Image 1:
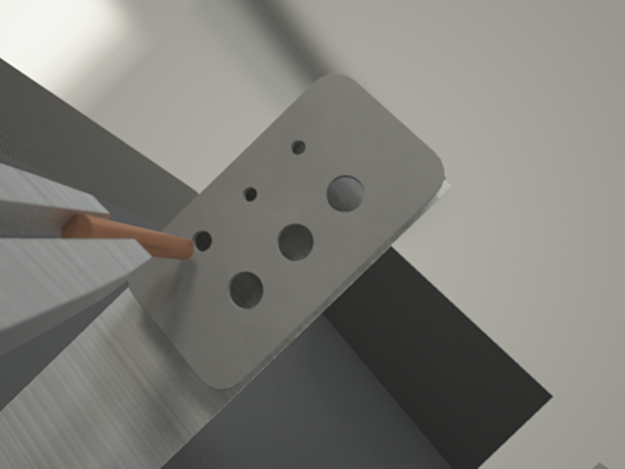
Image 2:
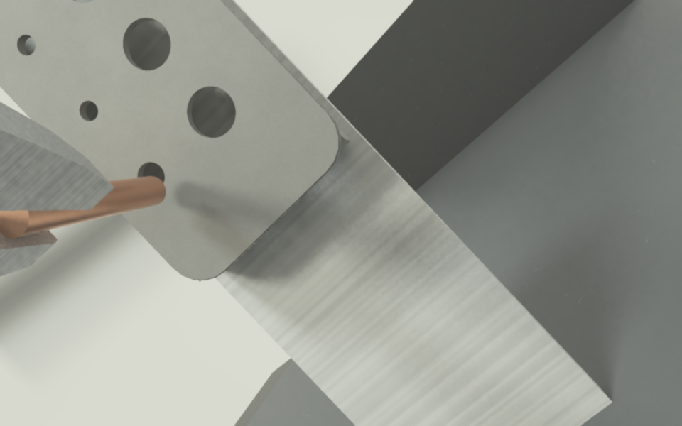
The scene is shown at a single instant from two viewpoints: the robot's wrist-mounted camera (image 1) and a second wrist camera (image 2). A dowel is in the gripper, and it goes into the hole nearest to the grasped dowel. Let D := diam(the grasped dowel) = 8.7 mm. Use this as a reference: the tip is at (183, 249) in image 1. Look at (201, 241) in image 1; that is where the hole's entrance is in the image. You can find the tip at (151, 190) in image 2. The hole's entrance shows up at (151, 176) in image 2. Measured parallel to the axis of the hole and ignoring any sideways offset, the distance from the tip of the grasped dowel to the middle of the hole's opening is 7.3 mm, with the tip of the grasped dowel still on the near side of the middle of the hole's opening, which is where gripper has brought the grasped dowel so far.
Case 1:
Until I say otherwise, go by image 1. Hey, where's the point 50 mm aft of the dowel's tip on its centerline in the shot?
(83, 231)
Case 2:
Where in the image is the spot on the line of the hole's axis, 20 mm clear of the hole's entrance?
(176, 234)
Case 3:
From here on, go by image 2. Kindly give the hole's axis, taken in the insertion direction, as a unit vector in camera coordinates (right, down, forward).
[0.12, -0.13, 0.98]
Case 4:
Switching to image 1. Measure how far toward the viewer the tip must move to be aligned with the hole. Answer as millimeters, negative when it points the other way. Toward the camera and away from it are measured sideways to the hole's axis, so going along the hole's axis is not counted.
2.9
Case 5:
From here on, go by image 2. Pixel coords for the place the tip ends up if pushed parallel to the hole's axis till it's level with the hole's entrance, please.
(164, 188)
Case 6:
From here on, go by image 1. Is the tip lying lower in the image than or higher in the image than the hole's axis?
Lower
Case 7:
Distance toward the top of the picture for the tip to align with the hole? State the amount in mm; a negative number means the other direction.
4.7
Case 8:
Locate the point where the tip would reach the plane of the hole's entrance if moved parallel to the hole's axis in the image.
(192, 250)
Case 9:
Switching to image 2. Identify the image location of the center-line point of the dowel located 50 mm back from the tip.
(16, 214)
